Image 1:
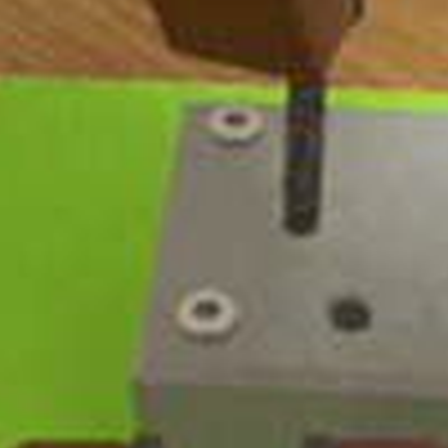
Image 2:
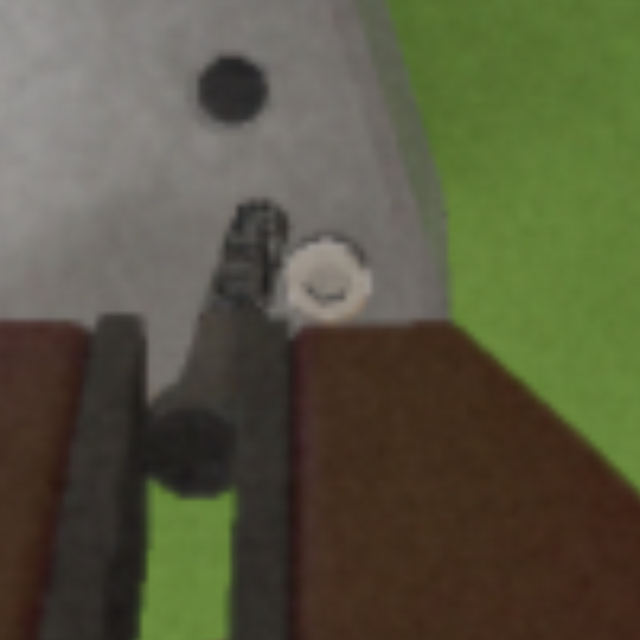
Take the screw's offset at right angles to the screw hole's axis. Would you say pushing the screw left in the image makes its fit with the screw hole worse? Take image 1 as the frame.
Yes
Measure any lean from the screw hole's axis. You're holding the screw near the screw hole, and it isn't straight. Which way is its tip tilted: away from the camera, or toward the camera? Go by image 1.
toward
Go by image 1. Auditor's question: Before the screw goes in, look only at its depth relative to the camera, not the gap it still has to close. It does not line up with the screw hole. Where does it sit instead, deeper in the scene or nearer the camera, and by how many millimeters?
Nearer the camera, 0.7 mm
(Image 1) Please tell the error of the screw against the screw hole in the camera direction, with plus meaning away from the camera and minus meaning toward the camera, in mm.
-0.7 mm
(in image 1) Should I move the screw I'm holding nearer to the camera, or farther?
I should move it farther.
